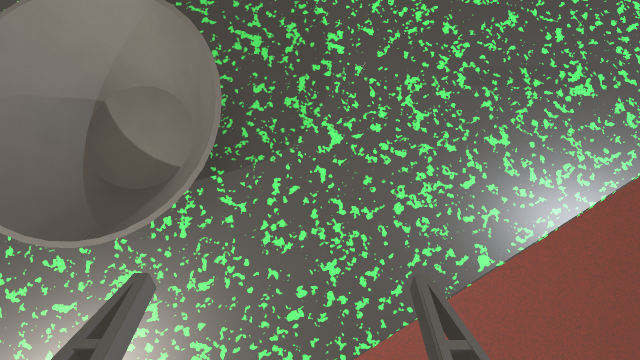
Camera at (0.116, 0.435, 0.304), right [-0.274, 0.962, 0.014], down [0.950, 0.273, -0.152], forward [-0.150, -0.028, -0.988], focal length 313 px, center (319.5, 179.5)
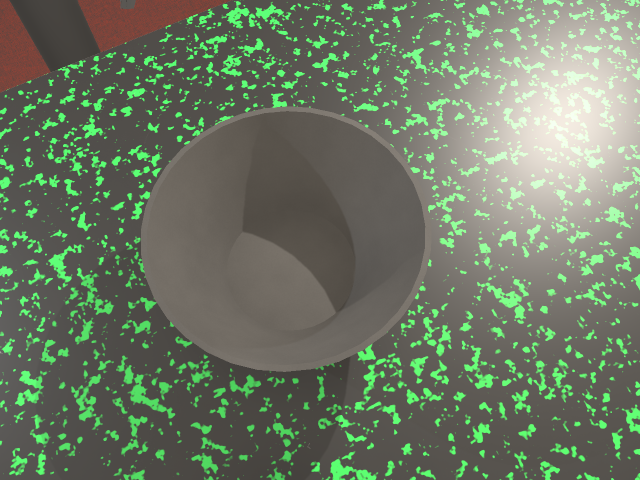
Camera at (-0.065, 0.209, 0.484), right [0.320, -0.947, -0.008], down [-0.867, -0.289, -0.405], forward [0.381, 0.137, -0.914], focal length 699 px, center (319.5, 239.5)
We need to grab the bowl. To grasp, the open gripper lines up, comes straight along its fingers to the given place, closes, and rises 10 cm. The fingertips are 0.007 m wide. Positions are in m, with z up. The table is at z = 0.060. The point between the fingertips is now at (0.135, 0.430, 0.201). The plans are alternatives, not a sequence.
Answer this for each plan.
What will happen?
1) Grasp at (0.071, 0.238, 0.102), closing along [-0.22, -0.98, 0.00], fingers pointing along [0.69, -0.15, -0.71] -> It swings in the fingers, since they grip too far from its center of mass.
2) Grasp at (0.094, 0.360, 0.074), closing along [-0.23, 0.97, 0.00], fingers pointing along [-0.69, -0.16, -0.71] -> A finger hits the bowl on the way in.
